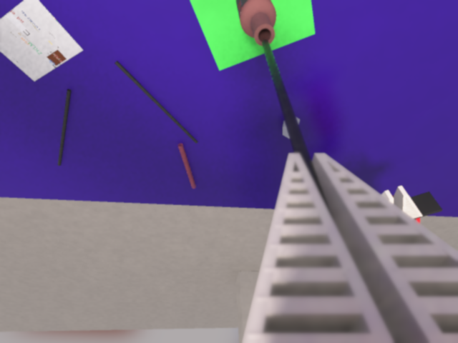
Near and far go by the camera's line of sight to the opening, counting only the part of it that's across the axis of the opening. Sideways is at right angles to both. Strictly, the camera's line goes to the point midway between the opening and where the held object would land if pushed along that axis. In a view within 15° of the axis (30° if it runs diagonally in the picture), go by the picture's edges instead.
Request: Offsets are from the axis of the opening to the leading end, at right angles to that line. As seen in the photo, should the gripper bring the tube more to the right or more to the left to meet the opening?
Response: It should bring it more to the right.
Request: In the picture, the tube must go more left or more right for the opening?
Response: More right
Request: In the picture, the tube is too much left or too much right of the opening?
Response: Too much left
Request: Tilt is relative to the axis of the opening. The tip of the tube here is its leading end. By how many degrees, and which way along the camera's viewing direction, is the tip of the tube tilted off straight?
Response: 4° away from the camera
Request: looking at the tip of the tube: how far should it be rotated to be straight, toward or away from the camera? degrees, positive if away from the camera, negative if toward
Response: -4°
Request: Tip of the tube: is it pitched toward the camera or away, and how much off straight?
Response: Away, 4°
